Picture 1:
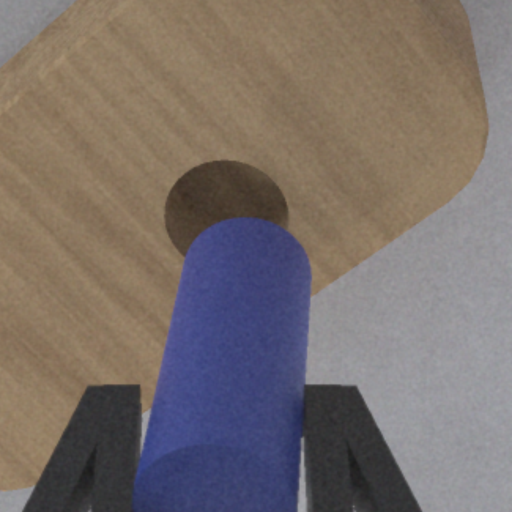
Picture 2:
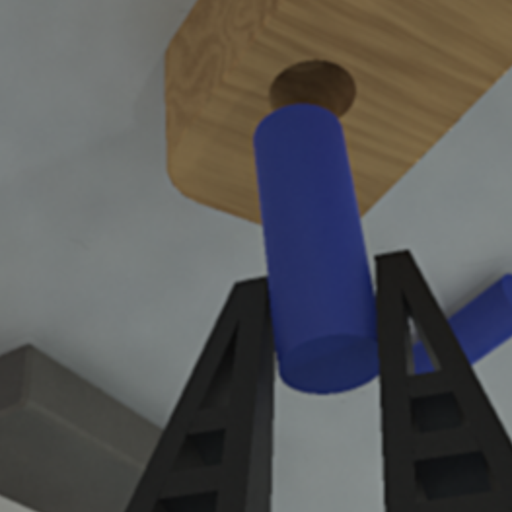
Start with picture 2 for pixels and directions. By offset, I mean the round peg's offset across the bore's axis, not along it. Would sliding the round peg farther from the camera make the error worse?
No

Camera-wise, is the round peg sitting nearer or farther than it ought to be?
nearer

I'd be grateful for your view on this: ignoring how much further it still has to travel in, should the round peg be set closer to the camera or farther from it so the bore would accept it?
farther

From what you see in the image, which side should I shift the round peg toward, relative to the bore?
The right

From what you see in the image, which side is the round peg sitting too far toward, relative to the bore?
The left
